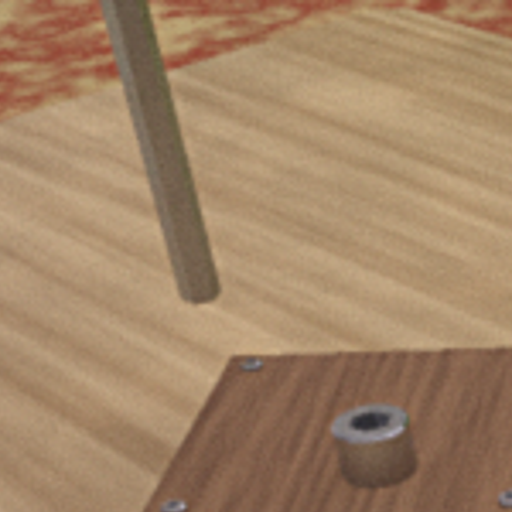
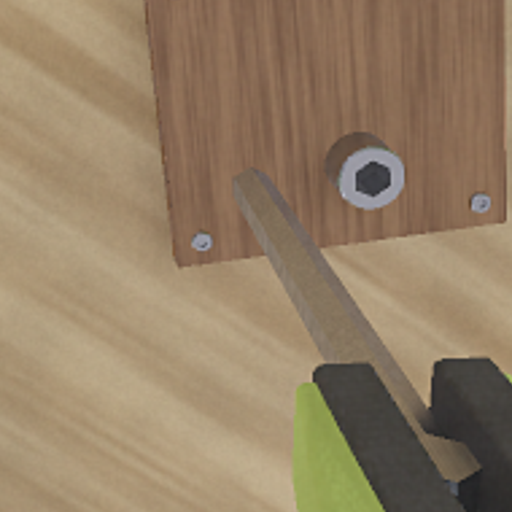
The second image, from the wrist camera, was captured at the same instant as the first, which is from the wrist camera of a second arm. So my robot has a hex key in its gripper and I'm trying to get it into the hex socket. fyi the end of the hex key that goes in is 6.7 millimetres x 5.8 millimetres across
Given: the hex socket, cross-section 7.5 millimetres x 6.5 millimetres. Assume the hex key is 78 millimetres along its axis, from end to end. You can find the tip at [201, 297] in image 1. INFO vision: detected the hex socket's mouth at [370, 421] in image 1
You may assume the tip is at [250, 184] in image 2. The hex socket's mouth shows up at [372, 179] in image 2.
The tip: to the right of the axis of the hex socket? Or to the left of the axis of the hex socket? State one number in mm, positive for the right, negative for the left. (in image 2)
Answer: -28
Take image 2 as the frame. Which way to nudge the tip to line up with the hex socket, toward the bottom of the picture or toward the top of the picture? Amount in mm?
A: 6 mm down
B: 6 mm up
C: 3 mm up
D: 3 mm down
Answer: A
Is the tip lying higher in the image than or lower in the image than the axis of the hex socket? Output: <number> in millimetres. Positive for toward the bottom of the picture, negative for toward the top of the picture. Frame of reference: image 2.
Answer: -6
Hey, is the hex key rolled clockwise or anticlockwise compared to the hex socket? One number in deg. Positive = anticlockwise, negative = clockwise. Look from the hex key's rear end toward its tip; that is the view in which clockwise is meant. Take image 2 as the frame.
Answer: -6
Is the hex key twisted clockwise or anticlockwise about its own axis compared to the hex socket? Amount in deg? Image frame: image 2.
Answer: 6° clockwise
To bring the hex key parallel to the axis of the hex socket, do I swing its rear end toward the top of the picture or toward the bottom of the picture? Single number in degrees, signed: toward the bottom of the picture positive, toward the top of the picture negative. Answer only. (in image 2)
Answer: 0
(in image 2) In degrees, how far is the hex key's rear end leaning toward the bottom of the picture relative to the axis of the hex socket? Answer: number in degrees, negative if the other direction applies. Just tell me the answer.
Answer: 0
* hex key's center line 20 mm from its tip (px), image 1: [169, 176]
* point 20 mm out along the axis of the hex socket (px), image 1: [346, 306]
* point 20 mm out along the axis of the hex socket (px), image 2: [415, 222]
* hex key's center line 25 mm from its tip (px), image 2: [290, 249]
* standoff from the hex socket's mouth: 18 mm
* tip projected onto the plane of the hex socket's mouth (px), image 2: [228, 149]
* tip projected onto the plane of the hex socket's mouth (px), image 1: [228, 397]
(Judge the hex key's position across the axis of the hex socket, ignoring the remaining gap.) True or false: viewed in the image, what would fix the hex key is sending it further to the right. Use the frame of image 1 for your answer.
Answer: True
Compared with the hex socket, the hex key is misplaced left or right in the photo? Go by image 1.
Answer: Left
